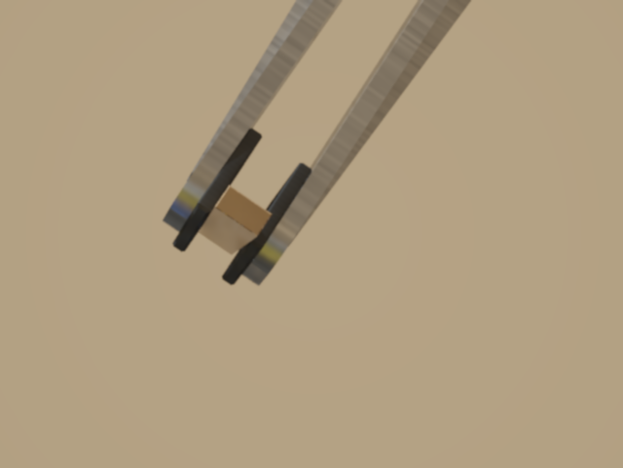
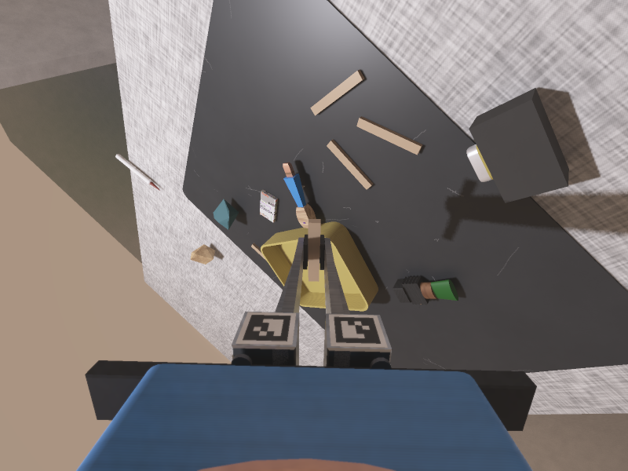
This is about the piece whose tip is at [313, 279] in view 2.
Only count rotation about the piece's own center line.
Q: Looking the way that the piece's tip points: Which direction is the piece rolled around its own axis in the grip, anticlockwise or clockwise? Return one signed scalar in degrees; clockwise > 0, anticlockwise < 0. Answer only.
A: 0
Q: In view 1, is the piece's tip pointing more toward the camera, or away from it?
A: toward
